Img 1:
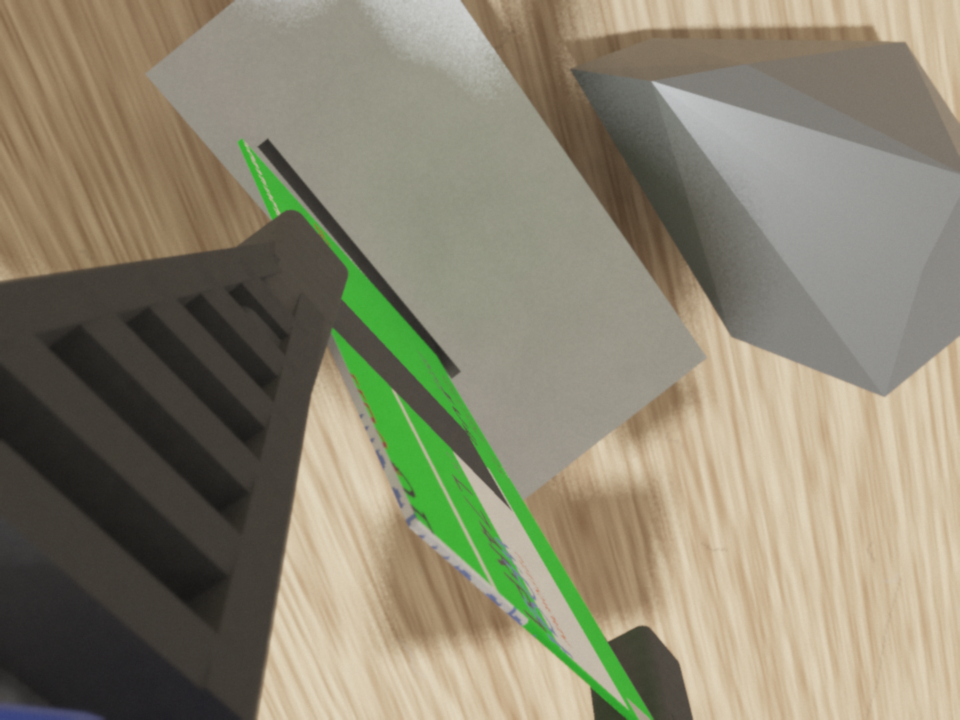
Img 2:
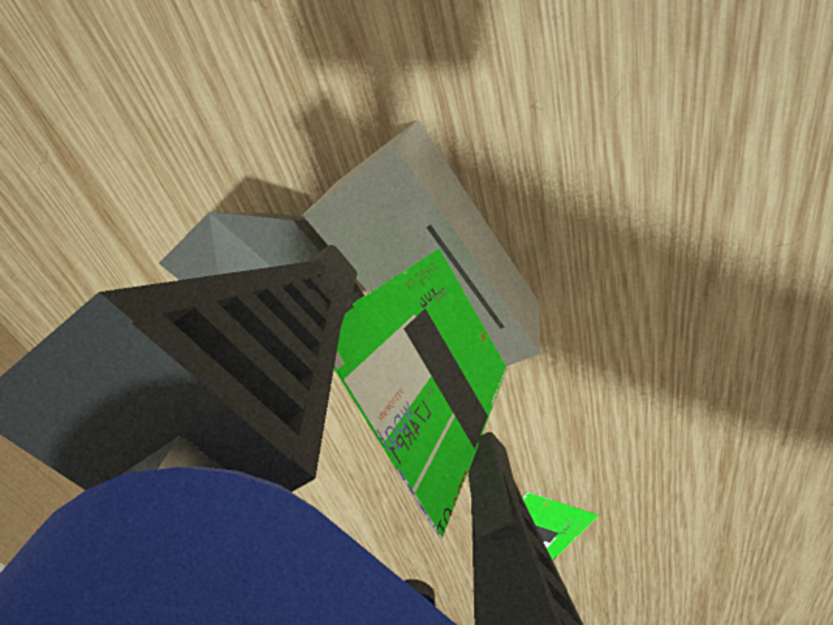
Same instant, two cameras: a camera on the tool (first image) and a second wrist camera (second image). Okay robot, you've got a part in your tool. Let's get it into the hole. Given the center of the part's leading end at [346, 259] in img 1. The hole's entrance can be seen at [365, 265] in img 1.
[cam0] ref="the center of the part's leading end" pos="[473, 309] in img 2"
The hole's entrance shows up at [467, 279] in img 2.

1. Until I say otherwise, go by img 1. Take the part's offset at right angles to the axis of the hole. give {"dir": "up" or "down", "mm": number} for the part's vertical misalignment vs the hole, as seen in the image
{"dir": "up", "mm": 4.5}
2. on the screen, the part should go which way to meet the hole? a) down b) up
a
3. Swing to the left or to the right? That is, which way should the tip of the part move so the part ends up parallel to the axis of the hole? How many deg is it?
9 degrees right
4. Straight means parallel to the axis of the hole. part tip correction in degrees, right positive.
9
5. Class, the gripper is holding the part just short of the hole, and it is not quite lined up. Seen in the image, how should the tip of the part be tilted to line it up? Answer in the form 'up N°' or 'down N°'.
down 15°
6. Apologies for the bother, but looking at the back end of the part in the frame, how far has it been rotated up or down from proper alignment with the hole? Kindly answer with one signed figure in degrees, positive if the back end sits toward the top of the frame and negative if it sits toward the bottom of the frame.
-15°
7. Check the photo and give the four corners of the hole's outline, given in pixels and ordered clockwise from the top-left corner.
[257, 147], [268, 138], [461, 371], [451, 378]
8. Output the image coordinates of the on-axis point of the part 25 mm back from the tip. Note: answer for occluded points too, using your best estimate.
[389, 337]
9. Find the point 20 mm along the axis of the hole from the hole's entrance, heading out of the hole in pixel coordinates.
[376, 294]
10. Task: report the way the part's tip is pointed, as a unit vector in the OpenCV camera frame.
[-0.35, -0.53, 0.77]
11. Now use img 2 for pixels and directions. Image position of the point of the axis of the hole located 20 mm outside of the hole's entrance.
[461, 307]
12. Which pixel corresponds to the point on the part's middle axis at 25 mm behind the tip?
[455, 333]
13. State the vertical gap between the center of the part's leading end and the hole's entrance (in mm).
14.1
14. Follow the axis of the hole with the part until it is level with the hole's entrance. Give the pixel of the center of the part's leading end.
[476, 290]
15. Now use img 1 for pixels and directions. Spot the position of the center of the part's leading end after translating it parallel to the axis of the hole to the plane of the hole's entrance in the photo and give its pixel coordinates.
[341, 241]
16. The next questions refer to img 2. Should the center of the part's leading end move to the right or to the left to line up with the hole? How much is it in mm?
4.5 mm left
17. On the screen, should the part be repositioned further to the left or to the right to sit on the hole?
It should be repositioned further to the left.
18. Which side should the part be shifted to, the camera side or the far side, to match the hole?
The camera side, 4.2 mm.
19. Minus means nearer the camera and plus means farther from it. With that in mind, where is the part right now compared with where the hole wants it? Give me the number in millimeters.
+4.2 mm
